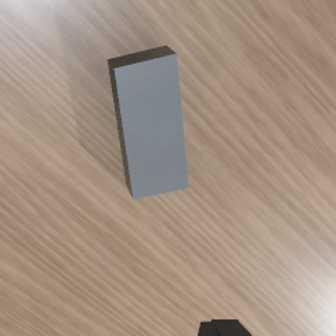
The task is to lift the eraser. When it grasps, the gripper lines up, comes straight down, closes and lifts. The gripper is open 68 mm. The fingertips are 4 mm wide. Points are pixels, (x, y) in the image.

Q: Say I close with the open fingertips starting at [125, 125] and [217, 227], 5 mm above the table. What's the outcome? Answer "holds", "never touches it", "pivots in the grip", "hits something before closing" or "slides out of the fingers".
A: hits something before closing
